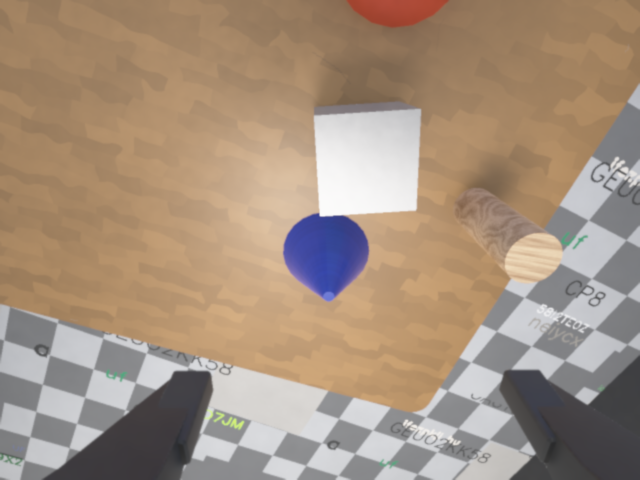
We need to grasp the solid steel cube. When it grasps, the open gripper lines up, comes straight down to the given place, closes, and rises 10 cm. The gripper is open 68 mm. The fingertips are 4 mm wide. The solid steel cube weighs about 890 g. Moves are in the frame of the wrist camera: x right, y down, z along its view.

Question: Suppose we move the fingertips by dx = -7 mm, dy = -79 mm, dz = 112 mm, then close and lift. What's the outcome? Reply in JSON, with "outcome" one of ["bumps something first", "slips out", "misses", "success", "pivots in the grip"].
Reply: {"outcome": "bumps something first"}

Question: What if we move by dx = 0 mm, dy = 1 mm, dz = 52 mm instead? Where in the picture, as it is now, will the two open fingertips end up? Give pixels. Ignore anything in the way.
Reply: [252, 331] and [432, 331]

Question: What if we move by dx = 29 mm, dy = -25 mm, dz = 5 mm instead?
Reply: [333, 273] and [603, 273]
